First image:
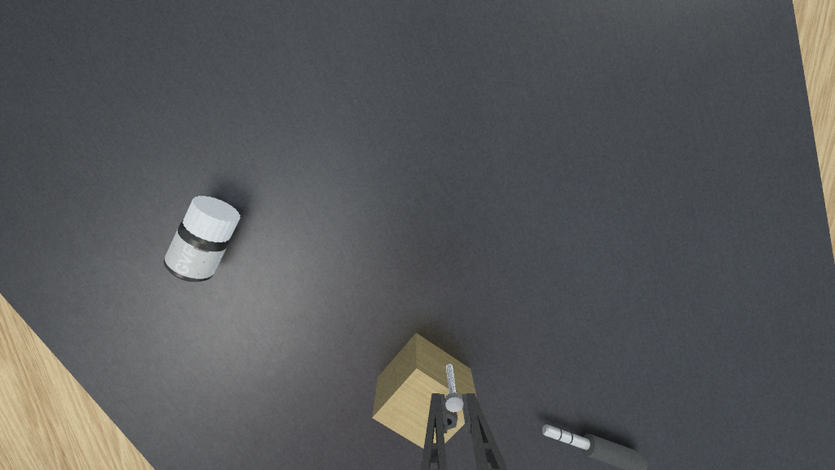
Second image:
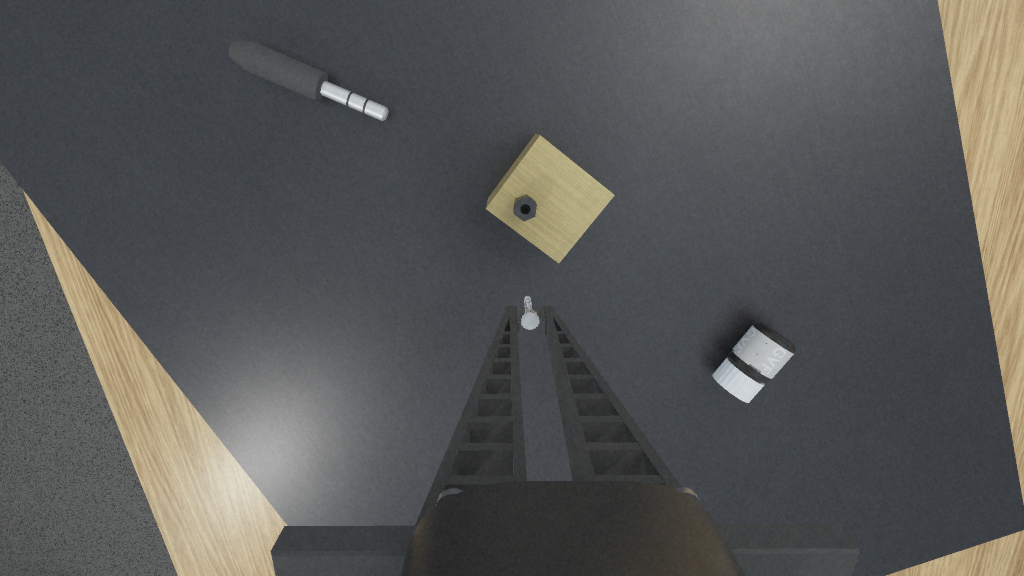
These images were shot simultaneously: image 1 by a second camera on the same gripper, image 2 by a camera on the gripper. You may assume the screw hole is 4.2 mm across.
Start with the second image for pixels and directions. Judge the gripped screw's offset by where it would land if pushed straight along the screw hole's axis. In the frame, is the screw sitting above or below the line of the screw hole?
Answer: Below
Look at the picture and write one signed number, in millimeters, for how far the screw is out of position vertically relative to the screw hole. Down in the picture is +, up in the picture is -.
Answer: +36.7 mm
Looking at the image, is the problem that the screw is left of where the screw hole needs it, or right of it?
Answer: It's right of it.
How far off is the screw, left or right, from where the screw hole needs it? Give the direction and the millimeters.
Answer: 1.0 mm right
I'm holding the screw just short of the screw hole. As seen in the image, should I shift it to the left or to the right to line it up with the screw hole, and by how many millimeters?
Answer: To the left, 1.0 mm
